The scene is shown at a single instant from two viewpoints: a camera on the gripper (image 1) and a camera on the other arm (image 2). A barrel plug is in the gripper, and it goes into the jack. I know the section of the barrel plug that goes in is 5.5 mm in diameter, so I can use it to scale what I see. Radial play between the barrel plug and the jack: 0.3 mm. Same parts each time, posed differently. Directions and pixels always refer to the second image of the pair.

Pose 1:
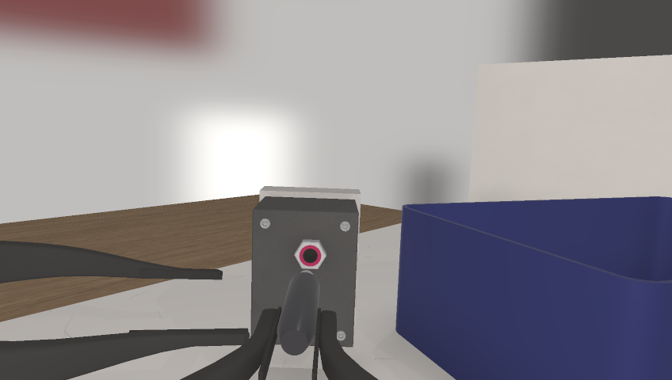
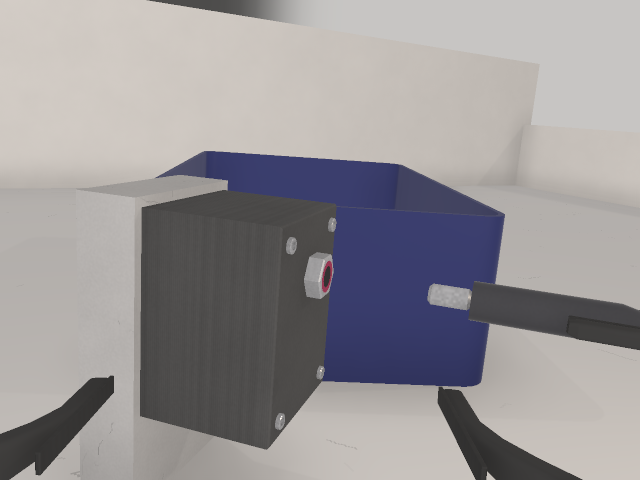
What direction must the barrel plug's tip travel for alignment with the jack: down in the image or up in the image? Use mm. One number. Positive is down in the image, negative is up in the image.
0.0
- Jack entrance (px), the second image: (327, 276)
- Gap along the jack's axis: 28.3 mm

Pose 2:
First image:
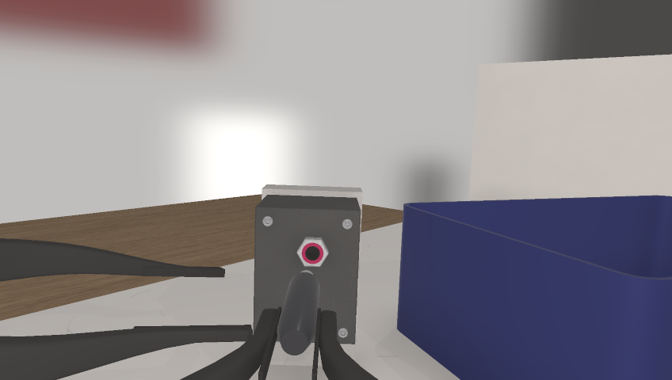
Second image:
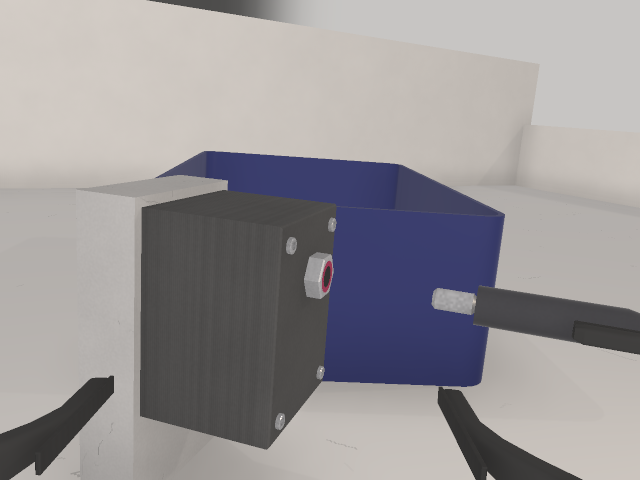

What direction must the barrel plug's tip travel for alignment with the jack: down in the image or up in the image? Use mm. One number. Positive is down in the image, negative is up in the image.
-1.0
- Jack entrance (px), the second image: (327, 276)
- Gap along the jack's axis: 29.6 mm

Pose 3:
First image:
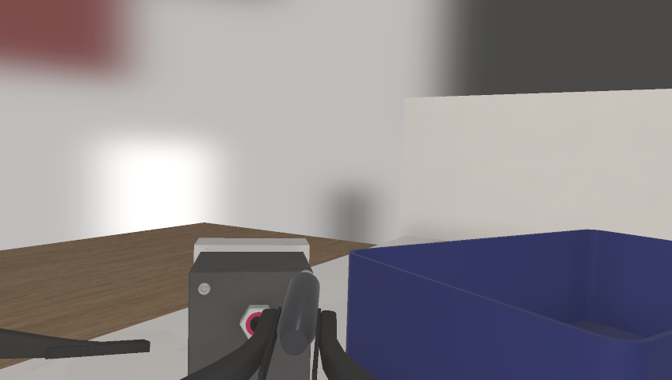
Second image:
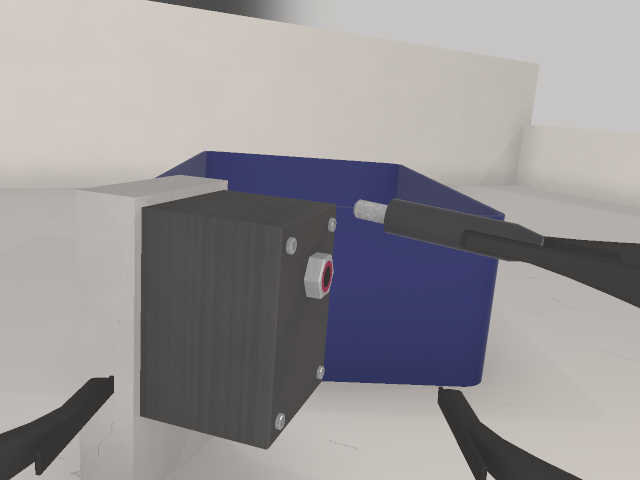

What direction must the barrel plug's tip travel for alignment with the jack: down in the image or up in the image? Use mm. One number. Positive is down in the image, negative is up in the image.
20.6
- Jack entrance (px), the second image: (327, 276)
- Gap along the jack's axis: 2.4 mm

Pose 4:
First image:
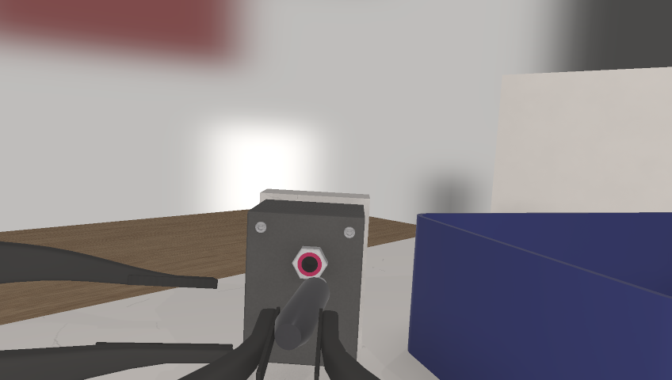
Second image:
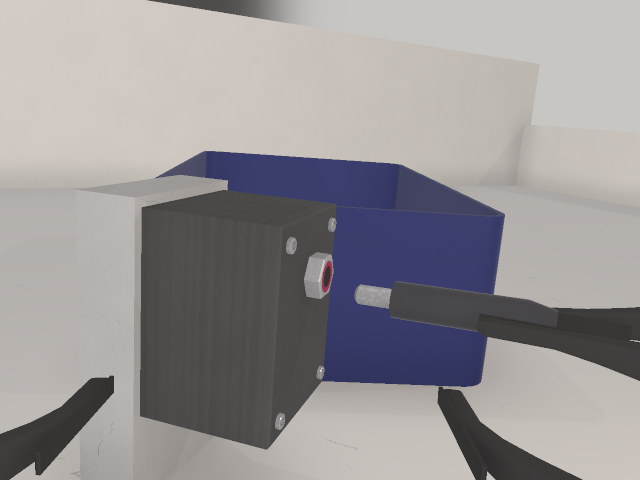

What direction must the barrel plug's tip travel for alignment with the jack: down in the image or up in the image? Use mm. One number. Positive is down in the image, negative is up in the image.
-3.3
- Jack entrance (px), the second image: (327, 276)
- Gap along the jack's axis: 7.8 mm

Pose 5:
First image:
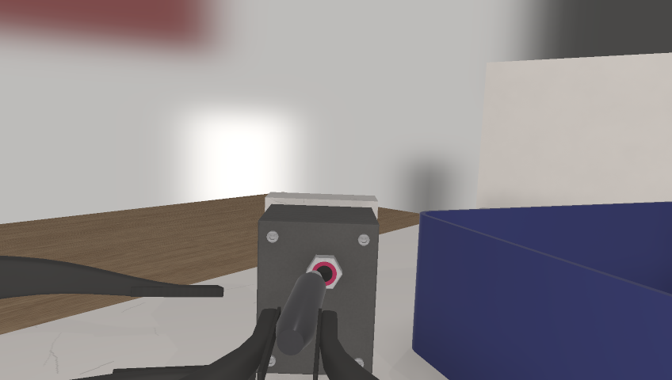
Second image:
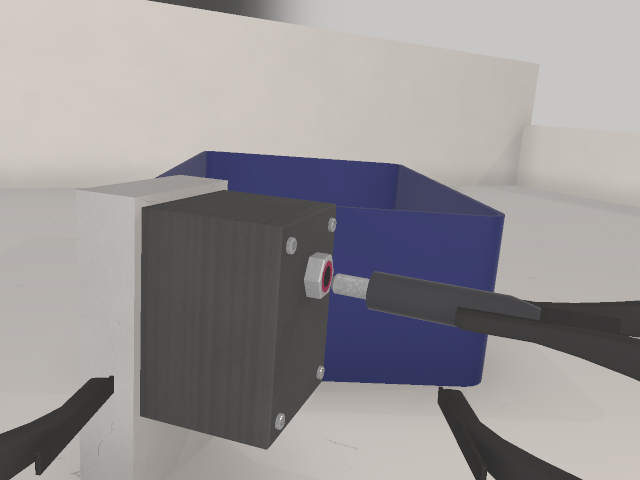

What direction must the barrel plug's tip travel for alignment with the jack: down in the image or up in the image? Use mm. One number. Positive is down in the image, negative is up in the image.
-1.3
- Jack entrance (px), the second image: (327, 276)
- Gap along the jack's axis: 3.0 mm

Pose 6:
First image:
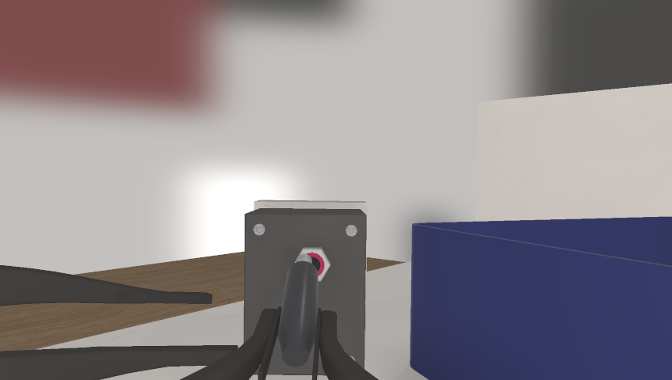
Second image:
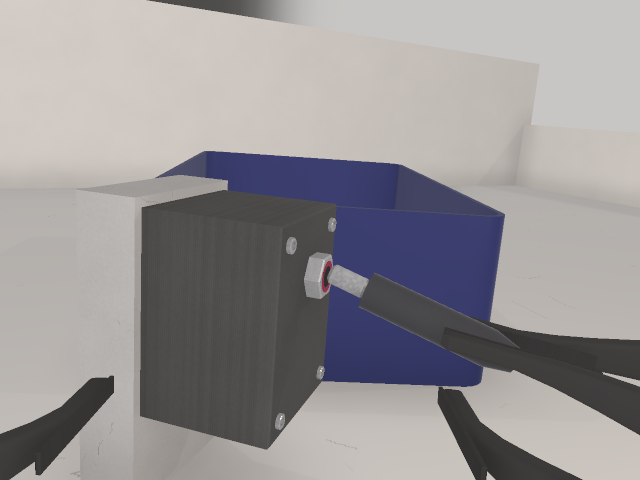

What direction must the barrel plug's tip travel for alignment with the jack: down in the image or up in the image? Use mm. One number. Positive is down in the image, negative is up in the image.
1.3
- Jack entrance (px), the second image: (327, 276)
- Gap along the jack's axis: 1.6 mm
